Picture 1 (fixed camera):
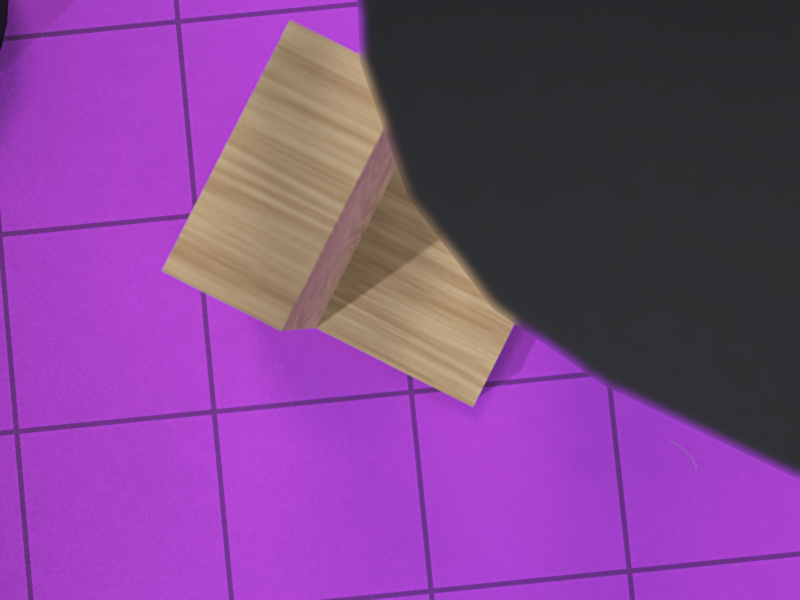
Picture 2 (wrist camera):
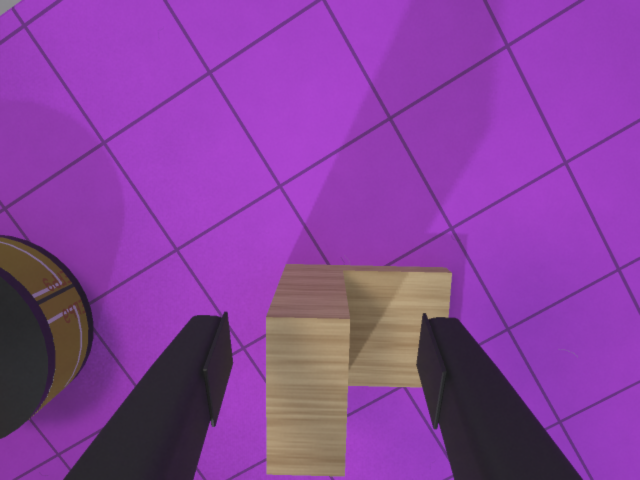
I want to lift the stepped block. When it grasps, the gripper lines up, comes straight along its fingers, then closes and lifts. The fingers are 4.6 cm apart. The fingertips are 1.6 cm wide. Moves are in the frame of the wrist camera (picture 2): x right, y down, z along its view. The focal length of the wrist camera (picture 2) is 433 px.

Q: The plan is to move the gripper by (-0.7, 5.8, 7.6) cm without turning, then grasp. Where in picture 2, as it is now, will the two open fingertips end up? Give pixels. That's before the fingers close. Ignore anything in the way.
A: (251, 435) and (361, 436)

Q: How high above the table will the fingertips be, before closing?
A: 3.2 cm

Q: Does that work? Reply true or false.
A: false
